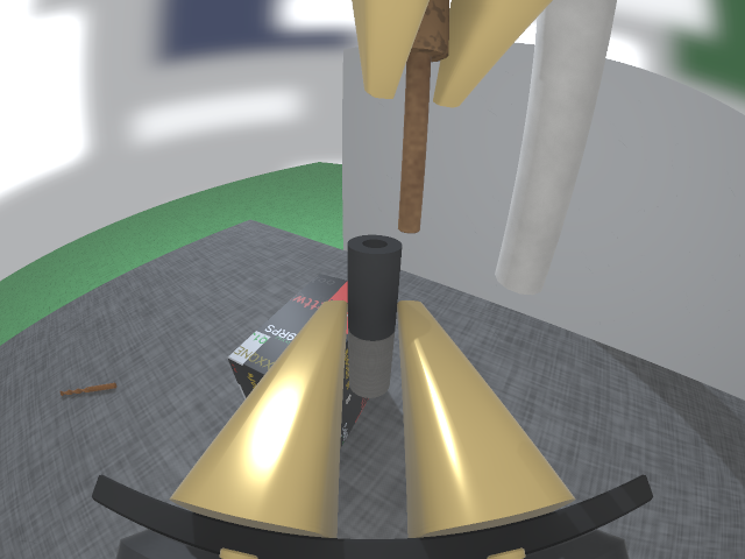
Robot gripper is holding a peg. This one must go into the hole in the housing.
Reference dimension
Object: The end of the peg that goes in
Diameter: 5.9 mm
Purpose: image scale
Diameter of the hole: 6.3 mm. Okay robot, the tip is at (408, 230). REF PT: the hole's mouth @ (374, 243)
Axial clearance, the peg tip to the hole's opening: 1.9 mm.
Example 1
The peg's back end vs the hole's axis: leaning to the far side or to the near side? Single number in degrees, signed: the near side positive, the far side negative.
0
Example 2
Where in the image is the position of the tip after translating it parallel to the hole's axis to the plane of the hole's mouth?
(408, 236)
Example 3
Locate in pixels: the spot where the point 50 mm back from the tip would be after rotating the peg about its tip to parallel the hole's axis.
(419, 41)
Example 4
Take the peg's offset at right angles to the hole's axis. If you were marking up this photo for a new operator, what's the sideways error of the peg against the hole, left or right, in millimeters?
Right, 8.5 mm
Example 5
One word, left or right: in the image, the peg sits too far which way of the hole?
right
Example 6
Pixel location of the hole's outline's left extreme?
(362, 242)
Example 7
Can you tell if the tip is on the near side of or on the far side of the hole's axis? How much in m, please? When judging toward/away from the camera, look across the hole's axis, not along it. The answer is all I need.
far side, 0.0068 m
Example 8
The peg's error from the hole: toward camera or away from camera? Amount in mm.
Away from camera, 6.8 mm.
